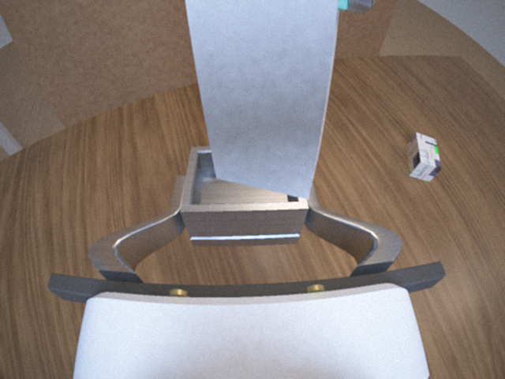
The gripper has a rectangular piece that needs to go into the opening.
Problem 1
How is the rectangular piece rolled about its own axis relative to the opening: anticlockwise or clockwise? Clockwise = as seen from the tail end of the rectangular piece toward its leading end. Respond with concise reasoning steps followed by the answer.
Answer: Across its leading end, its midline runs from (230, 159) to (311, 176)
Matched to the opening, that would run from (227, 170) to (310, 165)
So it's rolled about 21° clockwise
Final answer: clockwise
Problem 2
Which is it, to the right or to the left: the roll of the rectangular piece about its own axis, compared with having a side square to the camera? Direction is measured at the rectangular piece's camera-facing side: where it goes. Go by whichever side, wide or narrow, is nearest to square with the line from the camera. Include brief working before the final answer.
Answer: Across its leading end, its midline runs from (230, 159) to (311, 176)
Square to the camera, that would run from (228, 167) to (311, 168)
So it's rolled about 15° to the left
Final answer: left
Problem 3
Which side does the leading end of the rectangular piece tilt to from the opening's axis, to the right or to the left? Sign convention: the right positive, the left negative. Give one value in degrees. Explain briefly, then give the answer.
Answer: Leading end at (269, 167)
50 mm back along its center line: (270, 3)
If it were straight, that would be at (280, 3)
The difference has a component of 10.9 px to the left
At about 4.73 px/mm, that's 10.9 / 4.73 = 2.3 mm
Its tail end leans asin(2.3 / 50) = 3° that way, so its leading end points to the right
Final answer: 3
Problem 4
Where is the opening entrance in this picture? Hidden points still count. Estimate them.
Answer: (243, 173)
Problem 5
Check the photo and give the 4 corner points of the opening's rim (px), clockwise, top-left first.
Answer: (198, 151), (287, 149), (297, 200), (190, 203)
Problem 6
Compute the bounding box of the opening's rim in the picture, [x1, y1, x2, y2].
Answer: [190, 149, 297, 203]
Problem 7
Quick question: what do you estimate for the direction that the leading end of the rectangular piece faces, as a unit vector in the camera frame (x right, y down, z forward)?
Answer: [0.04, 0.64, 0.77]
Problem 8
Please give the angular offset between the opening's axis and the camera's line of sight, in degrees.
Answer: 44
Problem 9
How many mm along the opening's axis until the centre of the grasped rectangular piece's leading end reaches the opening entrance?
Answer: 3.4 mm
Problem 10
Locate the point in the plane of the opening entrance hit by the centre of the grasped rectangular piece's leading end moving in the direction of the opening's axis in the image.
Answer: (269, 174)
